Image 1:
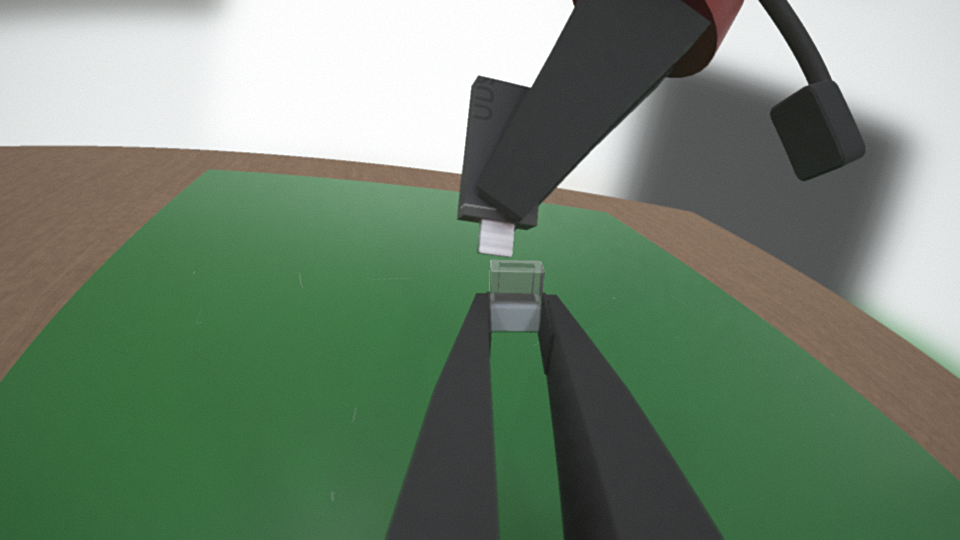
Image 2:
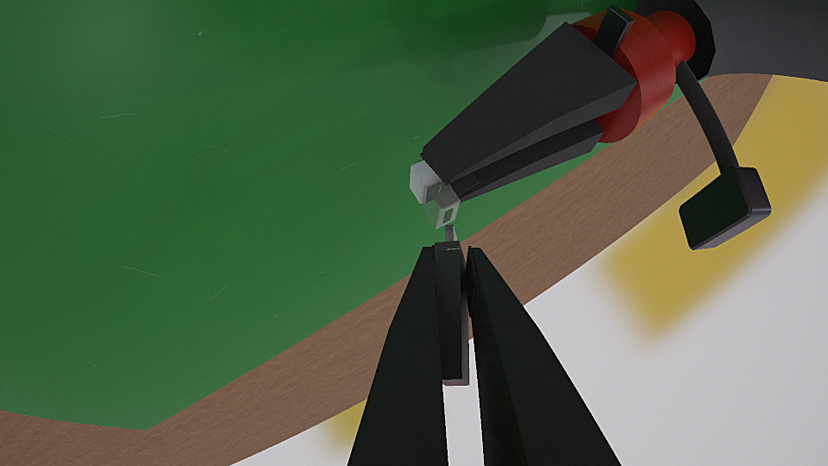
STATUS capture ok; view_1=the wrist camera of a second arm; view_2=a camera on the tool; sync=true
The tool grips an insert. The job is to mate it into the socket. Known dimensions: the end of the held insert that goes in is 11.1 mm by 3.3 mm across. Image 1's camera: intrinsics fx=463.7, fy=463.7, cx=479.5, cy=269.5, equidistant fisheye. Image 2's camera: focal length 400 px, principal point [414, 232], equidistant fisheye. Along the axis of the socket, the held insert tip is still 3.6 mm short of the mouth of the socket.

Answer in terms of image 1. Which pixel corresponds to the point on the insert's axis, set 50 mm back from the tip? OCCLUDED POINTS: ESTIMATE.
[505, 114]
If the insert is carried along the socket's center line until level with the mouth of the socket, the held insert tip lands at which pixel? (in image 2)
[446, 223]
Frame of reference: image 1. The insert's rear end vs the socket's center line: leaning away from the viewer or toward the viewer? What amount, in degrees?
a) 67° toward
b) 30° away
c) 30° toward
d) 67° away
b
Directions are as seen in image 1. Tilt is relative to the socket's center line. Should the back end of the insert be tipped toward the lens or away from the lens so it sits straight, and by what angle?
Toward the lens, 30°
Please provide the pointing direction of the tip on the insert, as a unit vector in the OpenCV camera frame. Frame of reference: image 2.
[0.02, -0.89, 0.45]
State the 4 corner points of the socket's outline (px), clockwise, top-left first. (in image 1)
[499, 262], [533, 263], [535, 267], [499, 267]
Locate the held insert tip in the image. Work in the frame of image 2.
[451, 230]
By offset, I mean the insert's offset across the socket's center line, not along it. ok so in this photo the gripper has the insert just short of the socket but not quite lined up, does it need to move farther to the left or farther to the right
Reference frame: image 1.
farther to the right
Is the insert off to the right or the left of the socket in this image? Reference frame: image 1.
The left
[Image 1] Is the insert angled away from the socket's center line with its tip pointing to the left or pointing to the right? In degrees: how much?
left, 1°
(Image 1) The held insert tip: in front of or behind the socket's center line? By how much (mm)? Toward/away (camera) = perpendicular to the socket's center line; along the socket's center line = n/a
in front, 1.1 mm
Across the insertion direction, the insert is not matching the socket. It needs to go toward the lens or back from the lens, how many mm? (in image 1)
Back from the lens, 1.1 mm.
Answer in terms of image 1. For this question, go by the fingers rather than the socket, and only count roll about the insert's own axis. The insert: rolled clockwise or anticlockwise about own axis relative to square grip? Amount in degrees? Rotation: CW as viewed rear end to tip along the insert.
anticlockwise, 14°
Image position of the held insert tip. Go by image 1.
[494, 255]
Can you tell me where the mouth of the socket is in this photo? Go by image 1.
[517, 265]
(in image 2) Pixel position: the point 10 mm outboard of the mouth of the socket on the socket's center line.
[461, 236]
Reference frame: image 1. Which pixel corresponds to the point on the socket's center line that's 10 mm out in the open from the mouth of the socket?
[518, 236]
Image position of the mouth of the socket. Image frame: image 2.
[447, 216]
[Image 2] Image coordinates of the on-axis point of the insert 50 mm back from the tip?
[453, 353]
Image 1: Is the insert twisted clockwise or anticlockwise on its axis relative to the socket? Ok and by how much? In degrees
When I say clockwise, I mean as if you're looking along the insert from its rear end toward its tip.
anticlockwise, 14°
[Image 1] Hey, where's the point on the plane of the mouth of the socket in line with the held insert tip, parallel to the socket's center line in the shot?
[493, 265]
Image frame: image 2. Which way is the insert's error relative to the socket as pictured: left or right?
Left
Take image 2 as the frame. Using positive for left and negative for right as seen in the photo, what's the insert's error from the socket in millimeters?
+2.0 mm
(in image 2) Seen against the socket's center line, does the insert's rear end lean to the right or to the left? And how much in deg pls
left, 27°
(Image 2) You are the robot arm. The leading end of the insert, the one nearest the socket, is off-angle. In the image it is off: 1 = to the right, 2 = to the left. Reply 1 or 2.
1
